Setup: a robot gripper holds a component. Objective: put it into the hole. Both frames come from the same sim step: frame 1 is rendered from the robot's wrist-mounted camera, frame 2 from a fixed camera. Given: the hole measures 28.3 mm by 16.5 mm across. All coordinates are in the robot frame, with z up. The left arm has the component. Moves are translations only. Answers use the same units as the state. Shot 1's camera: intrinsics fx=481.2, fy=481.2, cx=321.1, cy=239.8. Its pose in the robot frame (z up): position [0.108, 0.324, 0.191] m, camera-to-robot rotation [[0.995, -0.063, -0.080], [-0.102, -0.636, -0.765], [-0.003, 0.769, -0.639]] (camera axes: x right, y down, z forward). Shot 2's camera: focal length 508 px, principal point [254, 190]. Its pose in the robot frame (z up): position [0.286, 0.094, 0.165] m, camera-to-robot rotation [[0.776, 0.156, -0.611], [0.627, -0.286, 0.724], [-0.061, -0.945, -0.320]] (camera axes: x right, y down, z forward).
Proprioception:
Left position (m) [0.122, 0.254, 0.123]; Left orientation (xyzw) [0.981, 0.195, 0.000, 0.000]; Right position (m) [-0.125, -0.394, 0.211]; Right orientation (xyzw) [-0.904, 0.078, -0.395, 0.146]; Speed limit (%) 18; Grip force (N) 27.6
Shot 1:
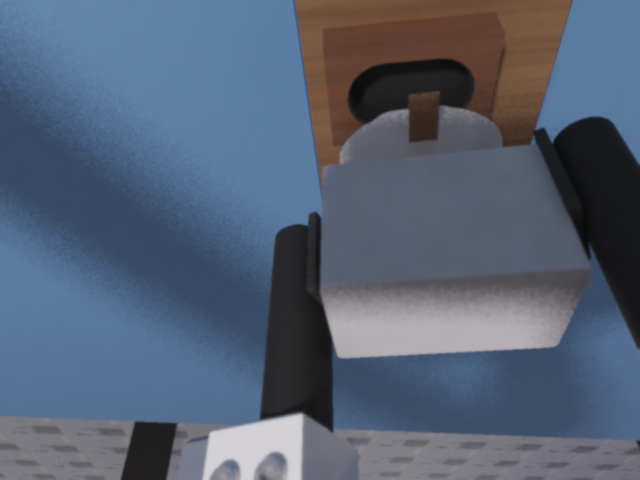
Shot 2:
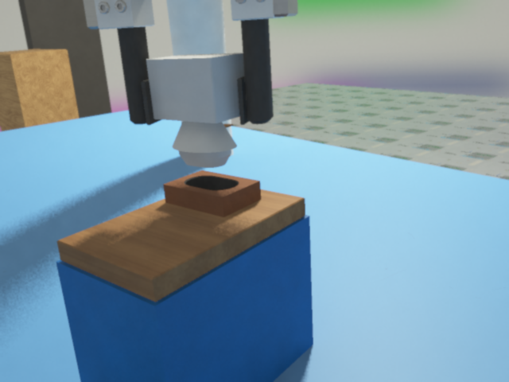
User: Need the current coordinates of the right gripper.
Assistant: [-0.125, -0.394, 0.211]
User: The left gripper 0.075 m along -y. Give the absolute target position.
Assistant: [0.122, 0.179, 0.123]
